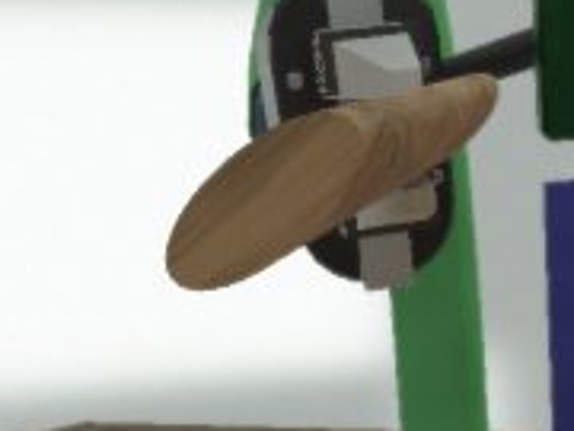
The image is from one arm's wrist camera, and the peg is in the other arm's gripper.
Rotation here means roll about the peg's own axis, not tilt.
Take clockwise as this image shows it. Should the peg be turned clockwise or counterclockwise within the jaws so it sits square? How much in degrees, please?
31.4° clockwise

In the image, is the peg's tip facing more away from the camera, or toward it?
toward

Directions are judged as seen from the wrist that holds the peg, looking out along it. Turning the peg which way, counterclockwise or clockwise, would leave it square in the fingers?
counterclockwise

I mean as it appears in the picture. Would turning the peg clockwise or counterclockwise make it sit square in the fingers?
clockwise

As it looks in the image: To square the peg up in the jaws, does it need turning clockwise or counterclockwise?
clockwise
